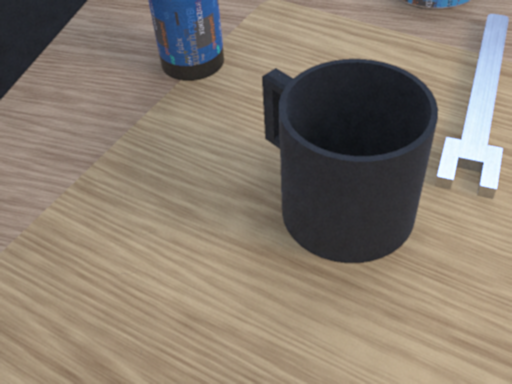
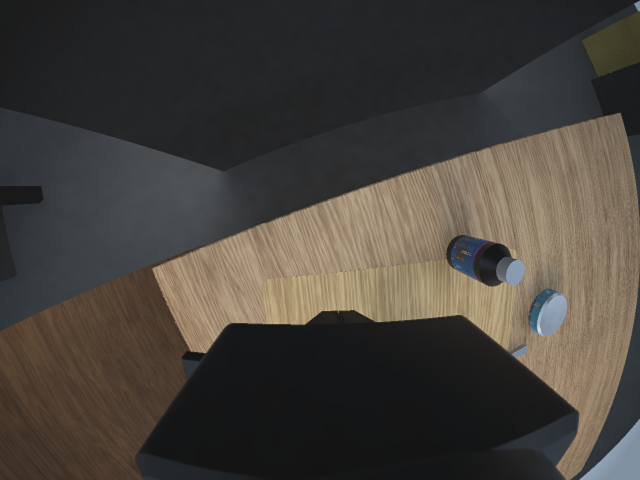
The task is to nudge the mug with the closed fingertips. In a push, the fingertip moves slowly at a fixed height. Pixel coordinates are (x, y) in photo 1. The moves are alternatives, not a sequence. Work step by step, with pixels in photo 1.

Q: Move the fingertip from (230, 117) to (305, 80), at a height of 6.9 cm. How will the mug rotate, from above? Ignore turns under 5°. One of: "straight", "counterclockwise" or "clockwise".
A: Center of mass: (344, 165)
Looking along the push, its line passes 4.6 cm left of the center of mass.
Pushing on the left turns it clockwise.
Answer: clockwise

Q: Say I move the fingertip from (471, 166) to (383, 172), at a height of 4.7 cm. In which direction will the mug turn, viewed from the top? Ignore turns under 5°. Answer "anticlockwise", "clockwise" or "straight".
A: Center of mass: (344, 165)
Looking along the push, its line passes 1.8 cm left of the center of mass.
Pushing on the left turns it clockwise.
Answer: clockwise
